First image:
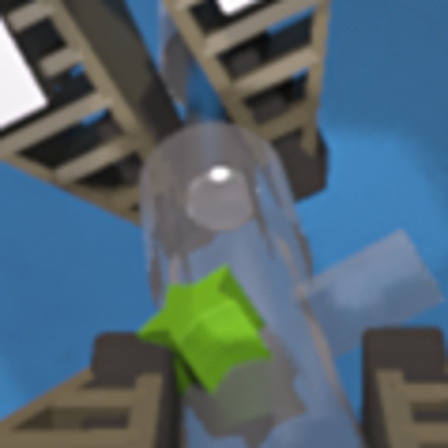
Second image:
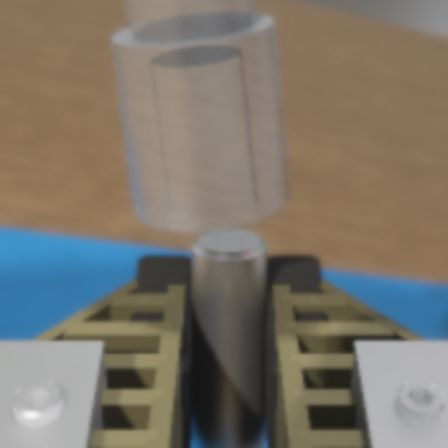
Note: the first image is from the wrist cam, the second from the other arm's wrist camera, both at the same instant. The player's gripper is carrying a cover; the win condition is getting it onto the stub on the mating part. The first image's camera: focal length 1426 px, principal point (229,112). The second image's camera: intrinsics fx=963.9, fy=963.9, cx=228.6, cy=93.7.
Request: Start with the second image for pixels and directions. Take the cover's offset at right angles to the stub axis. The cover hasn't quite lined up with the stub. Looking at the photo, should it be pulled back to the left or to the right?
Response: It should be pulled back to the right.
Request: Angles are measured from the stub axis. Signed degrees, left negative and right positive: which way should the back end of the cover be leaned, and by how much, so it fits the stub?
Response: +6°
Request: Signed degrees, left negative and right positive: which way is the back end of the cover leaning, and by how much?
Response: -6°
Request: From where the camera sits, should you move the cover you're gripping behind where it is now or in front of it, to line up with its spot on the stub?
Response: Behind
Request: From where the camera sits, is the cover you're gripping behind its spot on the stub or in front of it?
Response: In front
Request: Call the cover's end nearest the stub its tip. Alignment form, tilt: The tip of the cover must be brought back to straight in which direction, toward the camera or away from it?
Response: The tip must be brought back 2° toward the camera.
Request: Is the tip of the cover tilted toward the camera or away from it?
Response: away
